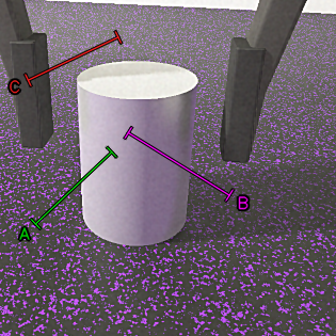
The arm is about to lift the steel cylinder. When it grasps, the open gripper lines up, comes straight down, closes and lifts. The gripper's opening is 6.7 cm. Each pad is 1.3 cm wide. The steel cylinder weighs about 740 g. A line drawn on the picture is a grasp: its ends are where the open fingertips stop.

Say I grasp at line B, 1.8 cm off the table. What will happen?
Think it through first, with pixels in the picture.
Open fingertips: (128, 132) and (229, 195)
Way in: clear.
The fingers overlap it by 4.2 cm from their tips.
They meet a corner or a slope.
That's too steep for friction to hold.
Answer: It slips out as the fingers close.
